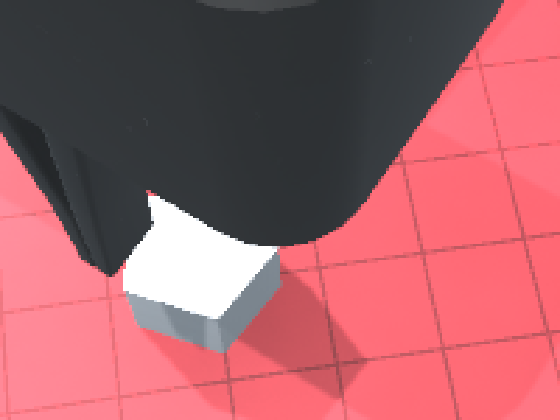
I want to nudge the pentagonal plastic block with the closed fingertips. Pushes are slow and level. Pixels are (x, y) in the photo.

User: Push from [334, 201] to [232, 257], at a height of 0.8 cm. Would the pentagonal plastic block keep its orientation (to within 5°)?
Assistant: Yes
